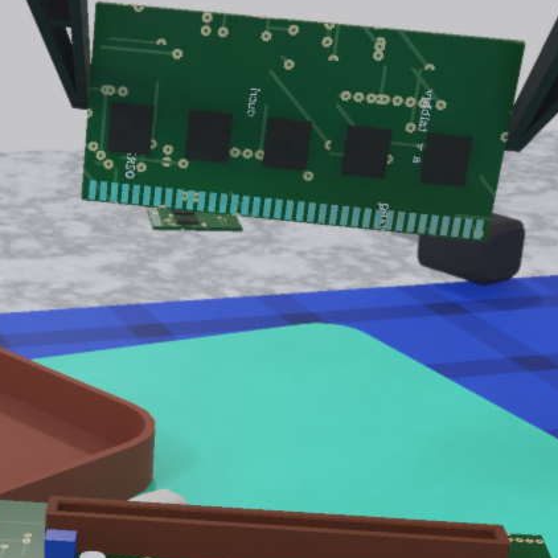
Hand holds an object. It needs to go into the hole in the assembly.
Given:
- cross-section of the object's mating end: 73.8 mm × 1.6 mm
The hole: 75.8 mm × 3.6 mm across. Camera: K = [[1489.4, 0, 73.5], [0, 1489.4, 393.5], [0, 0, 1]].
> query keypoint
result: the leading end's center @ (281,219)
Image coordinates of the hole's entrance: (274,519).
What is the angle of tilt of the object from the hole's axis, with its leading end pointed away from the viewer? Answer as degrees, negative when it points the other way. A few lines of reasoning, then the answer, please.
Leading end at (281,219)
30 mm back along its center line: (303,55)
If it were straight, that would be at (295,53)
The difference has a component of 1.4 px toward the viewer
At about 0.89 px/mm, that's 1.4 / 0.89 = 1.6 mm
Its back end leans asin(1.6 / 30) = 3° that way, so its leading end points away from the viewer
Answer: 3
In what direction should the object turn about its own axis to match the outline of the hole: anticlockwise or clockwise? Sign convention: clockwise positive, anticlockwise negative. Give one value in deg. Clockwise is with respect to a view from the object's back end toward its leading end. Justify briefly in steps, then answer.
Across its leading end, its midline runs from (89,199) to (477,239)
Matched to the hole, that would run from (89,201) to (476,238)
So it's rolled about 1° clockwise
Answer: -1
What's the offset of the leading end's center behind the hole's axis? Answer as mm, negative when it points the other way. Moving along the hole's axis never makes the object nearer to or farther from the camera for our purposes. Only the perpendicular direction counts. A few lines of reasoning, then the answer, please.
Leading end at (281,219), hole at (274,519)
Gap along the axis ≈ 45.2 mm
Pushed straight in, it lands at (262,445)
Its miss has a component of 72.0 px away from the viewer
Scale that way ≈ 2.28 px/mm
Offset = 72.0 / 2.28 = 31.6 mm
Answer: 31.6
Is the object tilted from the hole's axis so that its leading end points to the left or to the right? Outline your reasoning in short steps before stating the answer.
Leading end at (281,219)
30 mm back along its center line: (303,55)
If it were straight, that would be at (295,53)
The difference has a component of 8.6 px to the right
At about 5.78 px/mm, that's 8.6 / 5.78 = 1.5 mm
Its back end leans asin(1.5 / 30) = 3° that way, so its leading end points to the left
Answer: left
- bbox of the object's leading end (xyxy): [89, 198, 477, 241]
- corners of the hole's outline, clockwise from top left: (59,500), (494,529), (497,538), (57,509)
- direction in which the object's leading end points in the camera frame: [-0.07, 0.90, 0.43]
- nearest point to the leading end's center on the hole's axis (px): (296,270)
